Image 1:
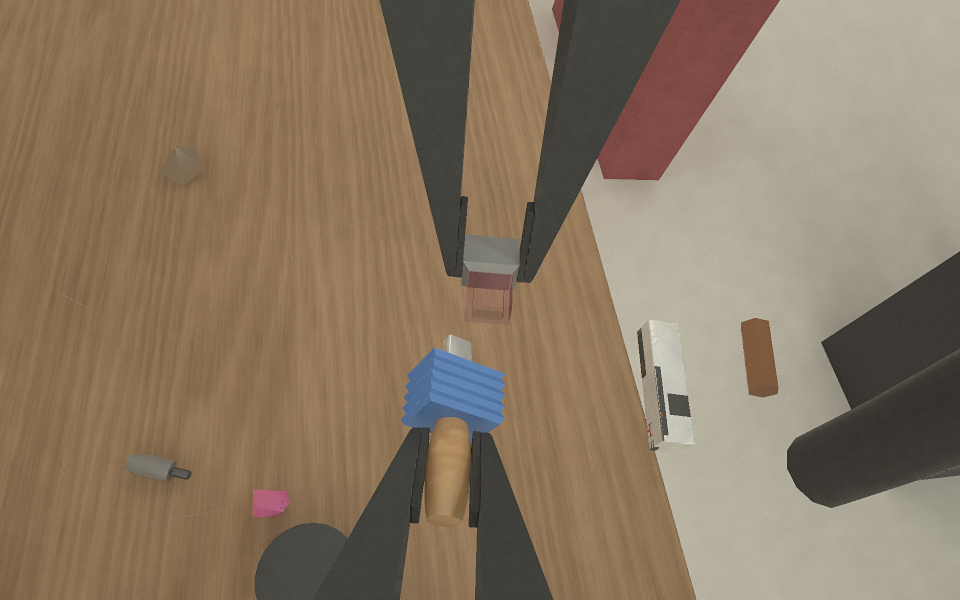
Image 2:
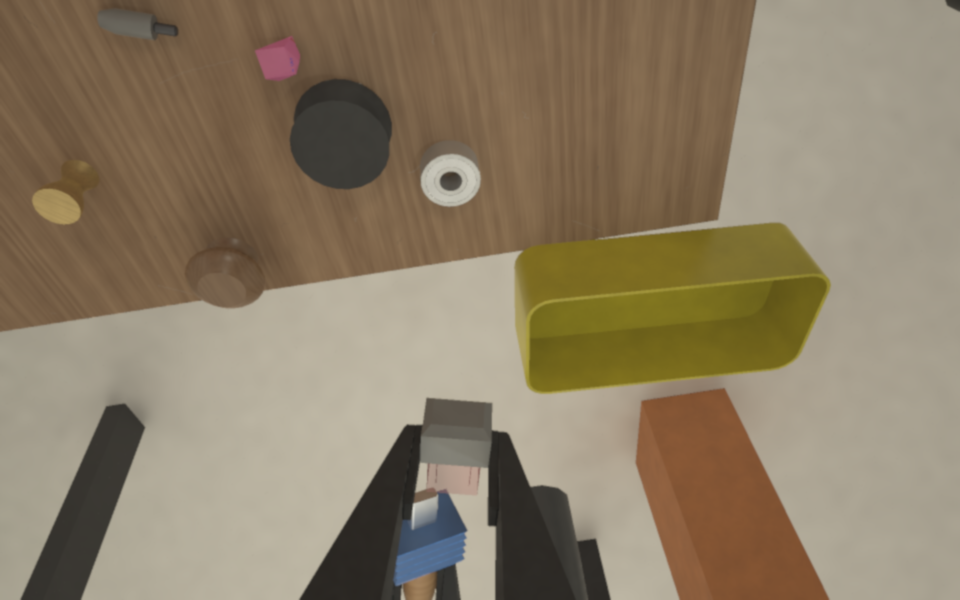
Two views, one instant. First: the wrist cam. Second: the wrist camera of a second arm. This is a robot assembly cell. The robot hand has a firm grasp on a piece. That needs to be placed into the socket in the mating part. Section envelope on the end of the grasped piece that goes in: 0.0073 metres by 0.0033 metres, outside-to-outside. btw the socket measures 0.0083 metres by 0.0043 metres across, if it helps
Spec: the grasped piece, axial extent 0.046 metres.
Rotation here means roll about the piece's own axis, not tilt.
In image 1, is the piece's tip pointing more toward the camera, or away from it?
Away
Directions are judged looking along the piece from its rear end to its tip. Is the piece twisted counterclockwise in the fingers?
No
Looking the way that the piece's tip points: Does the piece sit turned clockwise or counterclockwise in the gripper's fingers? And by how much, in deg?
27° clockwise
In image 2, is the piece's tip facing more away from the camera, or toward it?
Toward
